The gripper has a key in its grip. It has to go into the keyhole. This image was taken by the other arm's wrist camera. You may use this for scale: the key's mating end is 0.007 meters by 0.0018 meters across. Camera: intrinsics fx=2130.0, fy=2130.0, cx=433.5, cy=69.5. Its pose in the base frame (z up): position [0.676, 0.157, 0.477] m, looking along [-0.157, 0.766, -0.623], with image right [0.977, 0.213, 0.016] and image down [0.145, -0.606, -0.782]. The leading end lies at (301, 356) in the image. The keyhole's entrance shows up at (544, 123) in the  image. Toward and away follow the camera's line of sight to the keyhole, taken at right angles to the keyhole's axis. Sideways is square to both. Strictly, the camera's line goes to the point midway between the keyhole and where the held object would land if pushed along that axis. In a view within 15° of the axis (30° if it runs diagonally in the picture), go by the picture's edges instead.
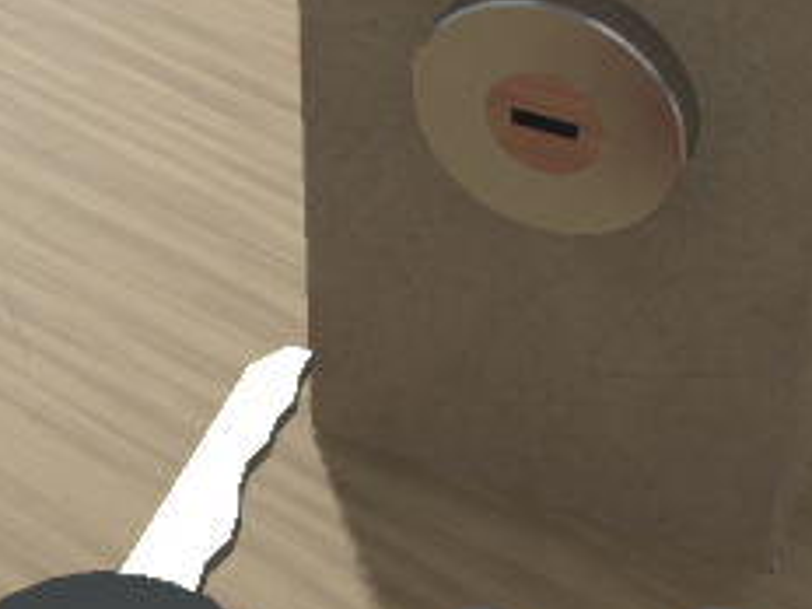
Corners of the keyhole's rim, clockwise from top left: (511, 106), (579, 124), (577, 140), (510, 122)
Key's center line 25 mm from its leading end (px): (175, 566)
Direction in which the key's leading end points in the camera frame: [0.36, -0.58, 0.73]
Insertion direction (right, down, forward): [0.38, -0.57, 0.73]
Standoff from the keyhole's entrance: 40.2 mm
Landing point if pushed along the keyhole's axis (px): (466, 94)
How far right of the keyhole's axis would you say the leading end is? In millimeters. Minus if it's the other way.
-8.4
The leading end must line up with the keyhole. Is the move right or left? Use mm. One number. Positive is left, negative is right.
-8.4
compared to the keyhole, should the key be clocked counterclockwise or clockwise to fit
clockwise
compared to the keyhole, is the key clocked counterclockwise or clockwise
counterclockwise
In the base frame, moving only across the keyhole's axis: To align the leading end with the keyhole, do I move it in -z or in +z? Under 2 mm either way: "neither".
neither
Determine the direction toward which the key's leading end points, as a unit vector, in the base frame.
[0.15, 0.99, 0.00]
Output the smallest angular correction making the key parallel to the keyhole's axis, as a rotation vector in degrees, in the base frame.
[0, 0, -1]
